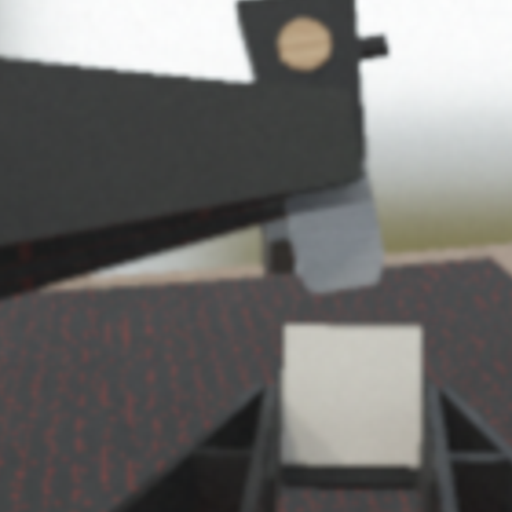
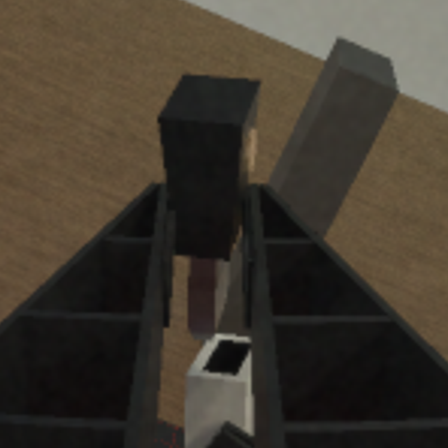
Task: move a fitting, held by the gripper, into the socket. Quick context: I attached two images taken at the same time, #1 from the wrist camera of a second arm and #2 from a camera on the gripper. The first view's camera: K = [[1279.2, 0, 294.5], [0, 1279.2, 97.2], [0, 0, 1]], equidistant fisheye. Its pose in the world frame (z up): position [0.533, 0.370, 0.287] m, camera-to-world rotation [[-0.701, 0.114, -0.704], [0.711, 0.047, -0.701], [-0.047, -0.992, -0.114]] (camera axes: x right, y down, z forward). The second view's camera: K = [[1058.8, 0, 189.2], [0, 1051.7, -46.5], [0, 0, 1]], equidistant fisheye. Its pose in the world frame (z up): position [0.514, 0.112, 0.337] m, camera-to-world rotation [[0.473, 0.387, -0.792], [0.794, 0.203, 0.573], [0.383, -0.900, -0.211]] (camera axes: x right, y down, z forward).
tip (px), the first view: (344, 289)
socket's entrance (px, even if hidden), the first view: (353, 330)
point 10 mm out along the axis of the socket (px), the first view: (354, 265)
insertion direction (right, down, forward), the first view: [-0.03, 0.96, -0.28]
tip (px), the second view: (208, 325)
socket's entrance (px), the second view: (228, 356)
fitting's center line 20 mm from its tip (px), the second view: (209, 236)
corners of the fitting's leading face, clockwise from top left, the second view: (203, 310), (222, 312), (212, 341), (193, 339)
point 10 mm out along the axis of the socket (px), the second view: (230, 309)
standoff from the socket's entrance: 6.8 mm
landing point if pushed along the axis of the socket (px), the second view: (207, 357)
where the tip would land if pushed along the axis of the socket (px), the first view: (343, 333)

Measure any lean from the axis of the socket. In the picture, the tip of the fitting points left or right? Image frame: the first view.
right

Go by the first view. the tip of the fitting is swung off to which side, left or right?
right

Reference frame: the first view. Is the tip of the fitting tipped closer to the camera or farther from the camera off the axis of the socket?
farther

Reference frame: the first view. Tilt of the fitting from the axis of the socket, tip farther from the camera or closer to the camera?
farther

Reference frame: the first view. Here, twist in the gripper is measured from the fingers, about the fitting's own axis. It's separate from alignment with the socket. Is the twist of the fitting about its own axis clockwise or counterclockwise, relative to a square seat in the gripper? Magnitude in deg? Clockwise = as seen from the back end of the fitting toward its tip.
10° clockwise

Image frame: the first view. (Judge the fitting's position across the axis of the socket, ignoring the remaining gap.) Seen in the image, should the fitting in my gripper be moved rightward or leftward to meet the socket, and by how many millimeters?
Rightward, 1.5 mm

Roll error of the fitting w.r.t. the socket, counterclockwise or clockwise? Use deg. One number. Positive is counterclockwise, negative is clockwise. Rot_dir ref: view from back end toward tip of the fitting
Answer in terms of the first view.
3

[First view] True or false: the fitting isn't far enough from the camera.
False

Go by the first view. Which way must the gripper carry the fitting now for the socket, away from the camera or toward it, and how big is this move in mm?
Toward the camera, 3.8 mm.
